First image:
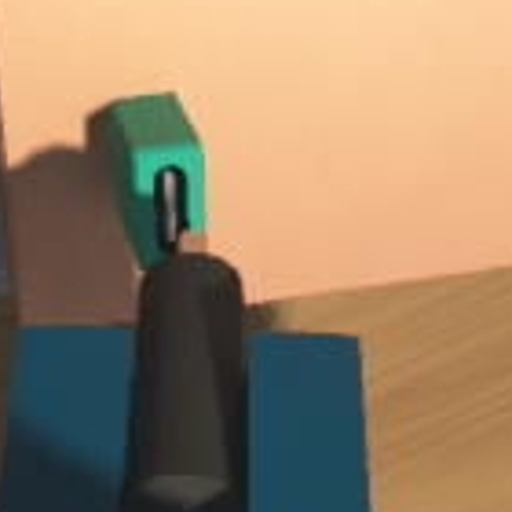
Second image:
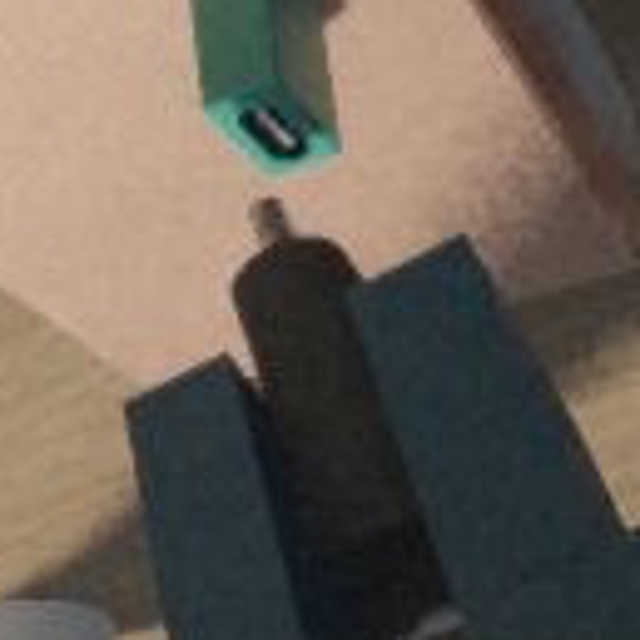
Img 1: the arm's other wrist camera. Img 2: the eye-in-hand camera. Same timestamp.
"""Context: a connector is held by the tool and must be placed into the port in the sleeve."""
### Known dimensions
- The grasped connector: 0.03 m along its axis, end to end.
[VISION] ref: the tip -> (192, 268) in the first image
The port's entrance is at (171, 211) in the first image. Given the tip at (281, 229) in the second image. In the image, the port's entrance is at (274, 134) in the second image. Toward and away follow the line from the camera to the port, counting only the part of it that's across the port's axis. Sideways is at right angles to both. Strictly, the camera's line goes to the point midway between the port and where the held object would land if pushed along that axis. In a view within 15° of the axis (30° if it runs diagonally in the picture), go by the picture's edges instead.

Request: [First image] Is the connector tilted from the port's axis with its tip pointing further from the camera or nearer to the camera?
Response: nearer

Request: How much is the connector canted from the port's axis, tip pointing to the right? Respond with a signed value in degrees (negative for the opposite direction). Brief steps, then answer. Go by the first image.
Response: Tip at (192, 268)
20 mm back along its center line: (187, 441)
If it were straight, that would be at (252, 402)
The difference has a component of 75.9 px to the left
At about 14.08 px/mm, that's 75.9 / 14.08 = 5.4 mm
Its back end leans asin(5.4 / 20) = 16° that way, so its tip points to the right
Answer: 16
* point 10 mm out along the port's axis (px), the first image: (196, 265)
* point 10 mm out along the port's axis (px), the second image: (289, 252)
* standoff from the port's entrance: 8.5 mm
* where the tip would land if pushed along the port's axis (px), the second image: (268, 128)
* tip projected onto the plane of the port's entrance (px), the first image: (172, 221)

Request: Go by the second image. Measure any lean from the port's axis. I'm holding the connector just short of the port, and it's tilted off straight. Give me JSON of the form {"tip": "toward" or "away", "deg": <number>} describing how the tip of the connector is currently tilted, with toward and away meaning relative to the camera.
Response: {"tip": "away", "deg": 13}

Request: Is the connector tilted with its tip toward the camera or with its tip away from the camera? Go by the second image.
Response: It's tilted 13° with its tip away from the camera.
